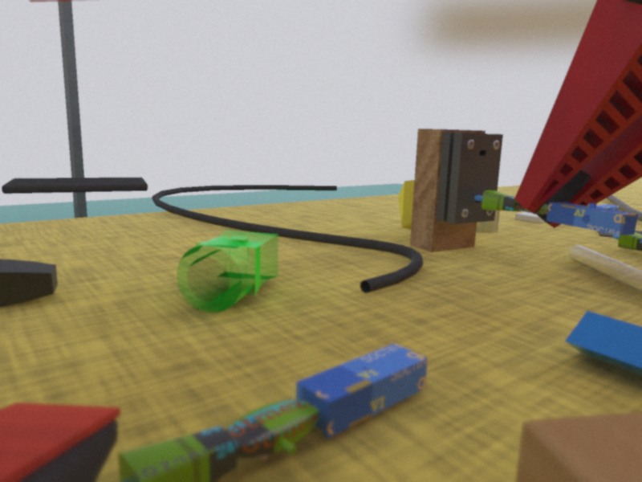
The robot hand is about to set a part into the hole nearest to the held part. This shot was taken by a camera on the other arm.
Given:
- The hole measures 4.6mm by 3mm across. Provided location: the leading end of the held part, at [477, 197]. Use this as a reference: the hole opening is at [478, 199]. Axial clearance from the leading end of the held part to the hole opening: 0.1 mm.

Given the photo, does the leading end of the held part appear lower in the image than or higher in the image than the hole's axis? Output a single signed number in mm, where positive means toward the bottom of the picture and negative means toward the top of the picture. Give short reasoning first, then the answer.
Leading end at [477, 197], hole at [478, 199]
Gap along the axis ≈ 0.1 mm
Pushed straight in, it lands at [477, 197]
Its miss has a component of 1.3 px toward the top of the picture
Scale that way ≈ 1.97 px/mm
Offset = 1.3 / 1.97 = 0.7 mm
=> -0.7

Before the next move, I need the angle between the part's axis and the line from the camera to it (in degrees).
47

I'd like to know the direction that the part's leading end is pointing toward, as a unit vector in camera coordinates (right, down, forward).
[-0.49, -0.20, 0.85]

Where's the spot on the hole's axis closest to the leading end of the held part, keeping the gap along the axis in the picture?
[478, 199]

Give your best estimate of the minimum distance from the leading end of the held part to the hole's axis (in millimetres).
1.4
